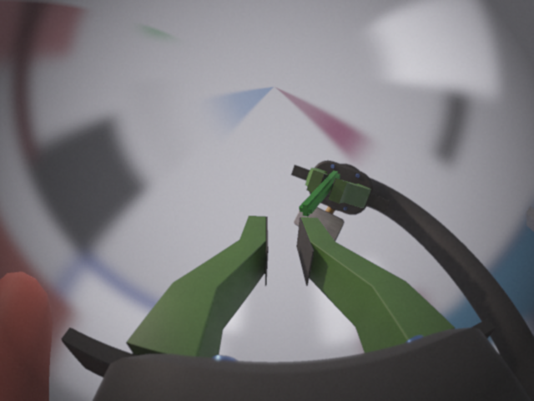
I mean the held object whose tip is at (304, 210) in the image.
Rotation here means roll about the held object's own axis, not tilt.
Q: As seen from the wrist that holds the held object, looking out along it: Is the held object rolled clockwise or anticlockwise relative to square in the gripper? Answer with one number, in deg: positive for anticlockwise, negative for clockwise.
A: -14

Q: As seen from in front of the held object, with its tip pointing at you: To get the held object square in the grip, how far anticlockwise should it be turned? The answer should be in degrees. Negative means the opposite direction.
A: -14

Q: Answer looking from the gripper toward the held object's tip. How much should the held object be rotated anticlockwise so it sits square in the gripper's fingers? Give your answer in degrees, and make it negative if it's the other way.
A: 14
